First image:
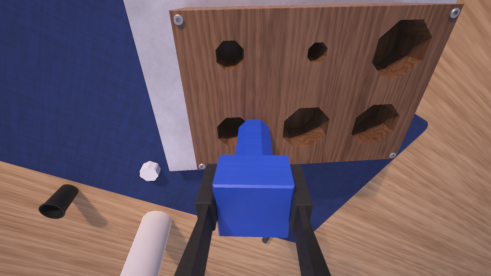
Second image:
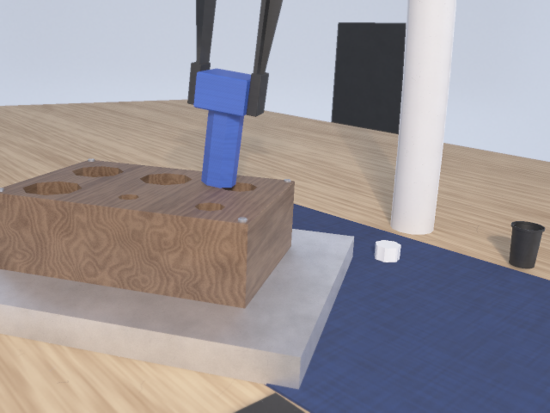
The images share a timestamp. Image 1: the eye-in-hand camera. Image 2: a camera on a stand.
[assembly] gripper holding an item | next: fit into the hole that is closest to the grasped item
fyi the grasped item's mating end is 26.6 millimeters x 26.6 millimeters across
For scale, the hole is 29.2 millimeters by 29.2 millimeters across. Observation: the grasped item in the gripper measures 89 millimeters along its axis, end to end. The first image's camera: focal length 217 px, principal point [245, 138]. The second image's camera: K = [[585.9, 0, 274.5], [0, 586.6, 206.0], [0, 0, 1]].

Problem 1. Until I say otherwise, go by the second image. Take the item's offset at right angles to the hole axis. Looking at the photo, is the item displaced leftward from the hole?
Yes
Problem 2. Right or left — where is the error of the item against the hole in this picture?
Left
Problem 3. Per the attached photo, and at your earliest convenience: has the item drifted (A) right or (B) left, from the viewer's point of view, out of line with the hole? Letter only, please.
B
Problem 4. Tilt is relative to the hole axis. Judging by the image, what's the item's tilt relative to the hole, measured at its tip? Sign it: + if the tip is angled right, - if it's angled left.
-5°
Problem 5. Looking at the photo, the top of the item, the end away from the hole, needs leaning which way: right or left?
left
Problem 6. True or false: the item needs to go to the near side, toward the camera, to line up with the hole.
True
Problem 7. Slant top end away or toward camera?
away
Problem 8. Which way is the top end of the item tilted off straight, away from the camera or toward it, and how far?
Toward the camera, 4 degrees
